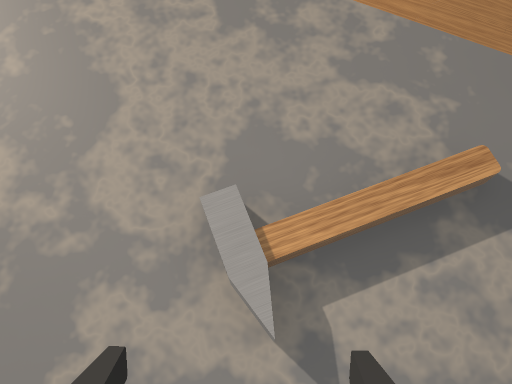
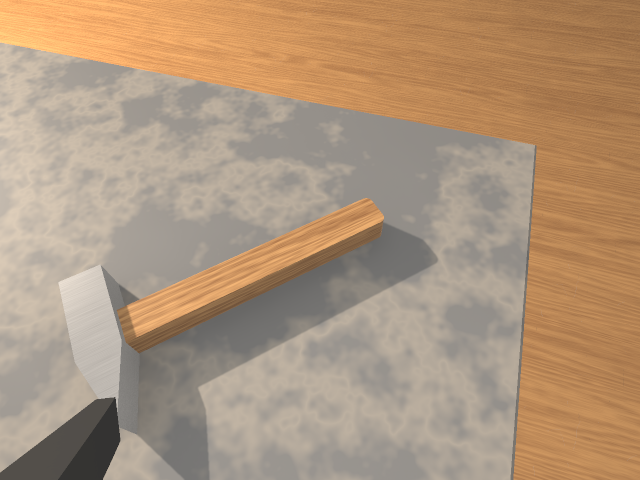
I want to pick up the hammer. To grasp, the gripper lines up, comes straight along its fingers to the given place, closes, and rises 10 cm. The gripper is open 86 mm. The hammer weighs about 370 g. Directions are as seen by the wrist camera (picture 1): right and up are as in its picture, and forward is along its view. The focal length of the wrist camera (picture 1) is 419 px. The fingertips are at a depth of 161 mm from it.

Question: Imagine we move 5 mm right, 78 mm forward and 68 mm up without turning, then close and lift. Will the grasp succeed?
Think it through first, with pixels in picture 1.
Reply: Open fingertips: (178, 186) and (328, 189)
Their height above the table: 44 mm
Way in: clear.
Between the pads: nothing. They close 20 mm short of it.
Answer: No

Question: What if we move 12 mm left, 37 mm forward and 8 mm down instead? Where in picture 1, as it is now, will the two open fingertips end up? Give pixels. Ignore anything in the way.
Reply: (125, 345) and (307, 348)

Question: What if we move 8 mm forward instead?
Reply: (133, 352) and (345, 355)

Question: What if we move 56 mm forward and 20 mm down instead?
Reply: (160, 355) and (325, 358)

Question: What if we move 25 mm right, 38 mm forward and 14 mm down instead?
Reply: (204, 357) and (384, 360)

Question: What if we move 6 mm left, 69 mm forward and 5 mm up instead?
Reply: (155, 300) and (311, 303)

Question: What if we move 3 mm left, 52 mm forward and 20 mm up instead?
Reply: (151, 280) and (320, 283)
